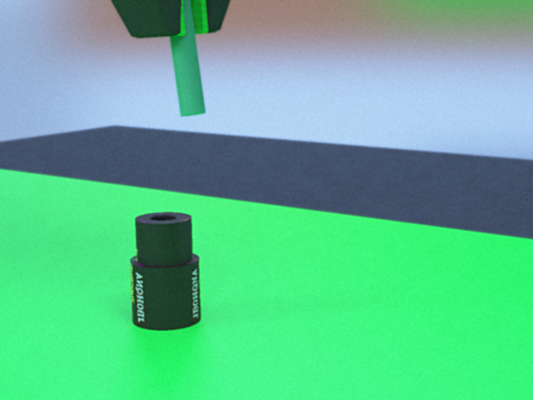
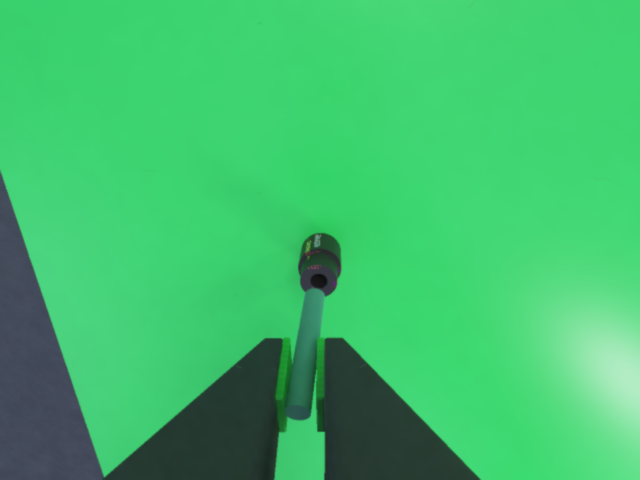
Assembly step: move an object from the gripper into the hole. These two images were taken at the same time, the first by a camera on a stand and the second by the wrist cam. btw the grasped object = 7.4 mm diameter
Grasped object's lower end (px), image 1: [193, 114]
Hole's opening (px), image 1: [163, 217]
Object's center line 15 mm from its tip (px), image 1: [186, 62]
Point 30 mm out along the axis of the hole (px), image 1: [160, 118]
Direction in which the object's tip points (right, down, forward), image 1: [0.14, 0.99, 0.04]
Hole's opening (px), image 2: [318, 281]
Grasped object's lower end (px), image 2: [314, 295]
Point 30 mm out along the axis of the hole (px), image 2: [315, 321]
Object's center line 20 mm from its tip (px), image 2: [308, 339]
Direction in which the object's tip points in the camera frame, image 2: [0.09, -0.57, 0.82]
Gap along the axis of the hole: 32 mm
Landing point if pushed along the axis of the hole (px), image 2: [318, 256]
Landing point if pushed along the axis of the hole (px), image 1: [196, 222]

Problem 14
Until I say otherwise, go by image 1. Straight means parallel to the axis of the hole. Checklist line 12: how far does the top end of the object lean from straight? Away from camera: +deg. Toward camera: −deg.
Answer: 9.6°

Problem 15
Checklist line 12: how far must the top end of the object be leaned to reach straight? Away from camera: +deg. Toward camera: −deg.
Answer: -9.6°

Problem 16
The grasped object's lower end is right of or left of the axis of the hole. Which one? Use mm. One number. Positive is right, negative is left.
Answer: 10

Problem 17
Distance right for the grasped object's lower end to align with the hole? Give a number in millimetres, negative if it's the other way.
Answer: -10

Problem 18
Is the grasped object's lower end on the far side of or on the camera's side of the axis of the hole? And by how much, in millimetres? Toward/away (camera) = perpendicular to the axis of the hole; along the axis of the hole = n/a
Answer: 8 mm to the camera's side

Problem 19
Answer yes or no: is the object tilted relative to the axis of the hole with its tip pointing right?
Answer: Yes

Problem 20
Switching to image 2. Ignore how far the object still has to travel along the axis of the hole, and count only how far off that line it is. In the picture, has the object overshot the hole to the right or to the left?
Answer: It has overshot to the left.

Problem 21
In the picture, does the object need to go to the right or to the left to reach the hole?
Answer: It needs to go to the right.
